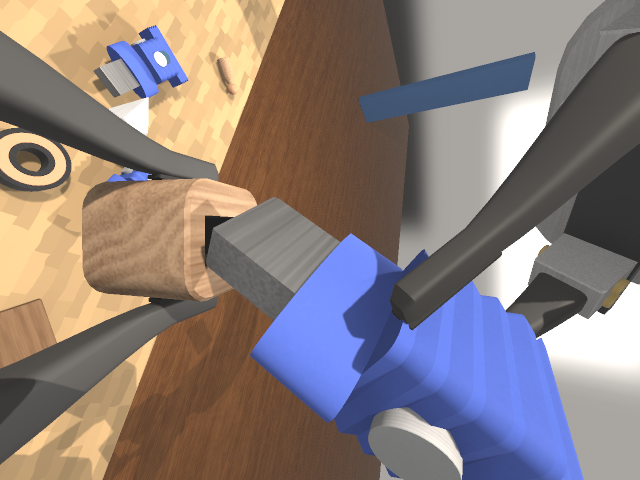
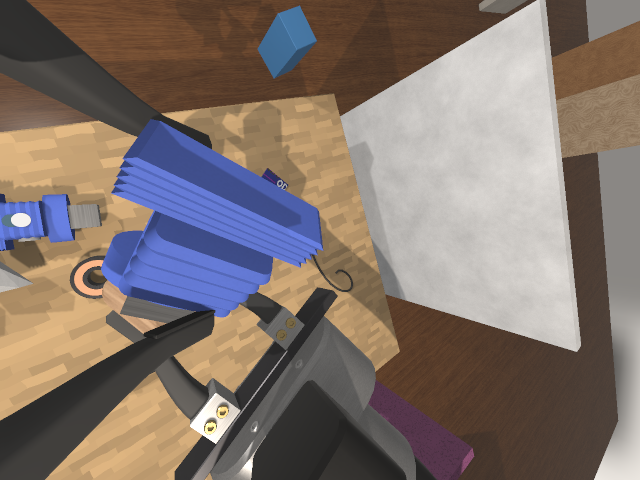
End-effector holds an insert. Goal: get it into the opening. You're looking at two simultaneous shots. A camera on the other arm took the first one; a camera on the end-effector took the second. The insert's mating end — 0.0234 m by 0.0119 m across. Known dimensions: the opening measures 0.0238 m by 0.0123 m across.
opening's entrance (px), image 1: x=231, y=238
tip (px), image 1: x=242, y=226
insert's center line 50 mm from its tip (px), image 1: x=406, y=351
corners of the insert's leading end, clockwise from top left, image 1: x=213, y=228, x=273, y=197, x=262, y=226, x=205, y=261
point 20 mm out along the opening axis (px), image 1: x=298, y=240
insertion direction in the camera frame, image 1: [-0.97, -0.02, 0.22]
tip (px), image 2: x=155, y=307
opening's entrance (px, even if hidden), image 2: x=156, y=293
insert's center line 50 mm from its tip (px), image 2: x=201, y=249
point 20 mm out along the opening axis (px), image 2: x=145, y=295
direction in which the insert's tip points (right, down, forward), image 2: [-0.63, 0.54, 0.55]
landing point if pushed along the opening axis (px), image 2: x=158, y=306
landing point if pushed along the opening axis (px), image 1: x=221, y=226
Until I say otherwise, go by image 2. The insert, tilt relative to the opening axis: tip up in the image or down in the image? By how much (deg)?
down, 25°
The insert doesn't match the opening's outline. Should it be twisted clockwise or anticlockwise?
clockwise
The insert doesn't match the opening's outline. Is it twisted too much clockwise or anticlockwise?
anticlockwise
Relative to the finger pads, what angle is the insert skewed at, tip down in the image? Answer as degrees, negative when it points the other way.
34
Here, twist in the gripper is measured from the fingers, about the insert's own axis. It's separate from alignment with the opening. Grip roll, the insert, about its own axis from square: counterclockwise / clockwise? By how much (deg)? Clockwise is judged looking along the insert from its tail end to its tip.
clockwise, 29°
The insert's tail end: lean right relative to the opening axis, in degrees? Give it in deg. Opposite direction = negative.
22
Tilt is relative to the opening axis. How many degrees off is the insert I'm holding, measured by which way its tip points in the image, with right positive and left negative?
-22°
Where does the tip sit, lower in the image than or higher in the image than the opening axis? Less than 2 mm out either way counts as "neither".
lower
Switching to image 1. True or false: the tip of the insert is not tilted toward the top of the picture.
False
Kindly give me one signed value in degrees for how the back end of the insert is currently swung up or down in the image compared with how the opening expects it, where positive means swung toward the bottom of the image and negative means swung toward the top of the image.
+34°
